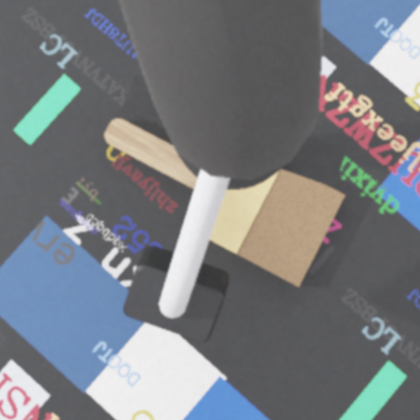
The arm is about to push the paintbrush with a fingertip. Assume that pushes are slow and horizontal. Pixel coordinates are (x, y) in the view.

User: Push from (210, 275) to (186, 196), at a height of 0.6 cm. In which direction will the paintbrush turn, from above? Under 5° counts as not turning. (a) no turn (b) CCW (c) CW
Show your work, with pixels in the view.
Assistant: In the view, it goes mostly up.
The center of mass is at (238, 197).
The push's line passes left of the center of mass.
Pushing up, left of the center of mass, turns it clockwise.
Answer: c
